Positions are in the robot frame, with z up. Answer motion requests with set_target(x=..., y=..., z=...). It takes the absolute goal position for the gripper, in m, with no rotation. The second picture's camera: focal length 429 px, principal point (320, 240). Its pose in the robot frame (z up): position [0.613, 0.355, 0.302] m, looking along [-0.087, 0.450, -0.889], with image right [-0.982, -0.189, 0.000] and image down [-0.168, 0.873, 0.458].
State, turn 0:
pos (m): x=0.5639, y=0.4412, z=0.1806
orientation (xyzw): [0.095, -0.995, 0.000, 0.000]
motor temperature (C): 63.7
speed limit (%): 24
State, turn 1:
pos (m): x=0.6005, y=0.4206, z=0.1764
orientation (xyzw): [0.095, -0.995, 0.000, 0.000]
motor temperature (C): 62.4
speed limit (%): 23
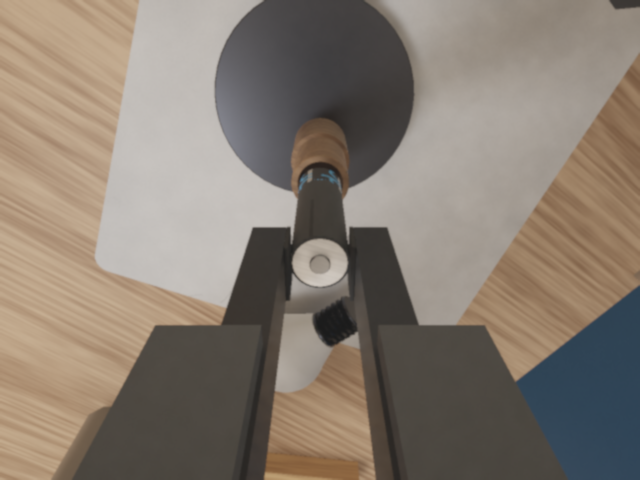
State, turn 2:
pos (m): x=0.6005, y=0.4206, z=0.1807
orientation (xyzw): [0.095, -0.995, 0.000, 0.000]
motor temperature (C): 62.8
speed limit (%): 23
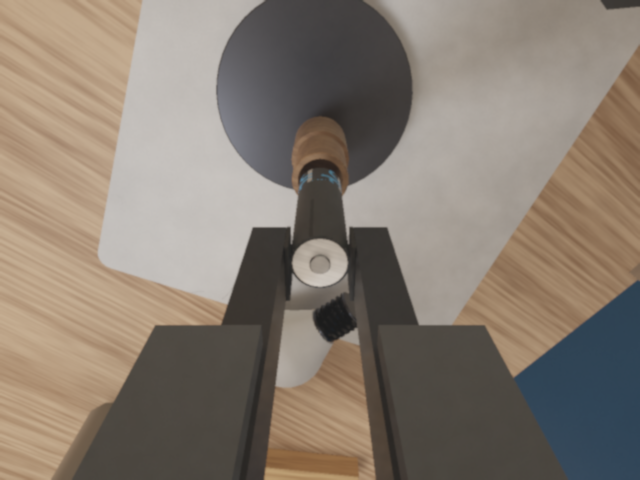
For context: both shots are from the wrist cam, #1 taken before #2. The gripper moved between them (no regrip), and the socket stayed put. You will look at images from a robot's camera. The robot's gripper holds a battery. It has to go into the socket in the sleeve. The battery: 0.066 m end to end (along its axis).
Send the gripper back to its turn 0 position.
set_target(x=0.5639, y=0.4412, z=0.1806)

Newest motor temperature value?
62.8 C

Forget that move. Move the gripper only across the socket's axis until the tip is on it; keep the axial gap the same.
set_target(x=0.6005, y=0.4198, z=0.1807)

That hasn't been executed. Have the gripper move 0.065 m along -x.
set_target(x=0.5355, y=0.4206, z=0.1807)
